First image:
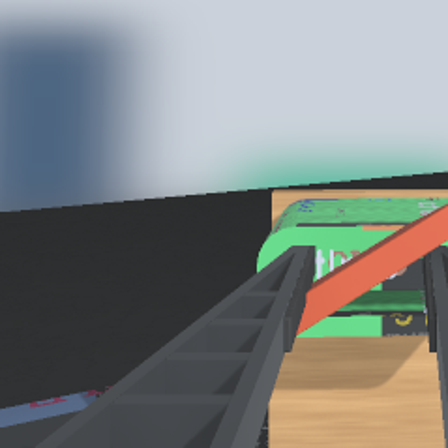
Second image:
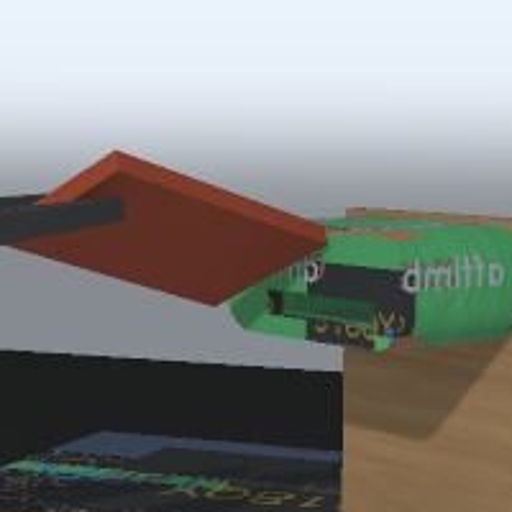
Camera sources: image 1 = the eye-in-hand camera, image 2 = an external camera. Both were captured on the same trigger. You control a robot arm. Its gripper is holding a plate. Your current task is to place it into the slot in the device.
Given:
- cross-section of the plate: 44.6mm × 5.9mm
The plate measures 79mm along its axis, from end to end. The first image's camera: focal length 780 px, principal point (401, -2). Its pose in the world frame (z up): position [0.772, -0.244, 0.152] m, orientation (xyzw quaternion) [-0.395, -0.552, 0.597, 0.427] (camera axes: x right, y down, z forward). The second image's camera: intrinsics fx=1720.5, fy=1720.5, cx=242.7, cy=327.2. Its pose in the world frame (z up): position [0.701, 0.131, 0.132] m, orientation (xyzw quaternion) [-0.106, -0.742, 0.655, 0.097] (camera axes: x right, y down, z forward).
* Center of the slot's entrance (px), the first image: (400, 303)
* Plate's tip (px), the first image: (348, 272)
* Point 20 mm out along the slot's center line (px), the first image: (403, 326)
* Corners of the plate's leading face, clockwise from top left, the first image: (275, 305), (408, 223), (418, 241), (285, 324)
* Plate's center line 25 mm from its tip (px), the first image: (357, 269)
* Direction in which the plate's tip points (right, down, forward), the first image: [-0.15, 0.35, 0.92]
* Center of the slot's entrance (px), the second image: (319, 309)
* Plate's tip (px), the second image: (268, 267)
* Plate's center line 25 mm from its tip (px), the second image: (207, 247)
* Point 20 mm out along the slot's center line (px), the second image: (262, 313)
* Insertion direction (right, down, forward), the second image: [0.80, -0.07, 0.60]
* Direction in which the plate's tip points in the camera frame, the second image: [0.68, 0.20, 0.70]
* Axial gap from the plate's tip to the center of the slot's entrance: 6.0 mm
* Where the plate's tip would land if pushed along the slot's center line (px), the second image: (285, 266)
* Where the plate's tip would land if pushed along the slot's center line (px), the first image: (349, 267)
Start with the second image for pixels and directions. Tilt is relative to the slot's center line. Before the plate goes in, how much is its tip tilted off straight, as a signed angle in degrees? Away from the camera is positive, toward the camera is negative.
+9°
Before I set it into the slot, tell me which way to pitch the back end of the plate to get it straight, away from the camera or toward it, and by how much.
Away from the camera by 9°
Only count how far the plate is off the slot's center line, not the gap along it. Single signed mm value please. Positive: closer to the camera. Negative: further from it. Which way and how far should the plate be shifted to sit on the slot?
13.9
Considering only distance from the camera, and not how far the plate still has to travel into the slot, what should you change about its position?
Move it closer to the camera
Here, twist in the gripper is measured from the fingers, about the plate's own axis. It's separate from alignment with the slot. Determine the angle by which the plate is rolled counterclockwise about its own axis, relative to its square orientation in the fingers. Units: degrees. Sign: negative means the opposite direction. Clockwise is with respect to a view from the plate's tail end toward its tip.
31
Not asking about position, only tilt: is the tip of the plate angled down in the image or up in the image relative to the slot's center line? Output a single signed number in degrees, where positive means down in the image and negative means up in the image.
15
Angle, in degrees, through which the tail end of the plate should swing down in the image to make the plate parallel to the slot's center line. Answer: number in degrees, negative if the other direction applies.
15
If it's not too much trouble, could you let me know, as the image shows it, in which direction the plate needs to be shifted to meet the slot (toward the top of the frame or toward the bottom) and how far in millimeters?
Toward the bottom of the frame, 12.7 mm
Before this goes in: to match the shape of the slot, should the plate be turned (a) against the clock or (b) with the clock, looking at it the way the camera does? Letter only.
b
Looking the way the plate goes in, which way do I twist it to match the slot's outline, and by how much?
Clockwise, 29°
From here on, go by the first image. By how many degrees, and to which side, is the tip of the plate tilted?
7° to the left
